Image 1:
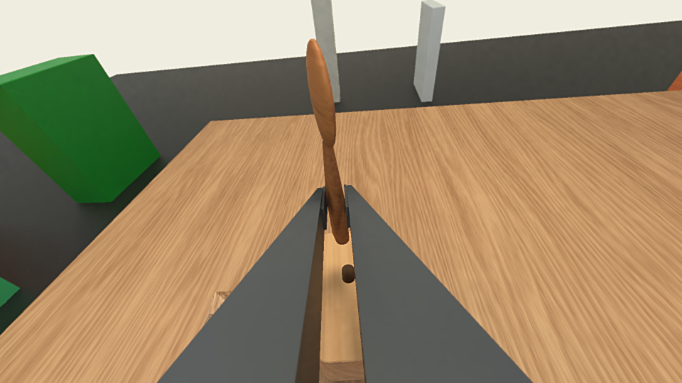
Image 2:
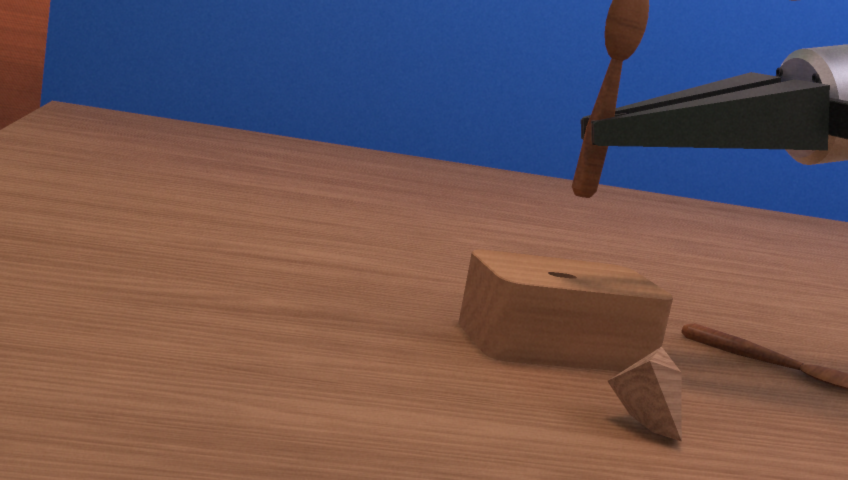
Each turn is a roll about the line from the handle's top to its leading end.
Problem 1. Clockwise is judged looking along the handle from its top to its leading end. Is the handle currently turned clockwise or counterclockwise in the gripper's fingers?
counterclockwise
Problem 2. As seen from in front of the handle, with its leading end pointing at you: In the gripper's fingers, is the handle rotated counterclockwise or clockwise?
clockwise
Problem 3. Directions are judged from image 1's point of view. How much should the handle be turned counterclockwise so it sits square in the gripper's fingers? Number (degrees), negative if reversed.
-18
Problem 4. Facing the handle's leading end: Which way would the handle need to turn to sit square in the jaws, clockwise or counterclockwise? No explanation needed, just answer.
counterclockwise
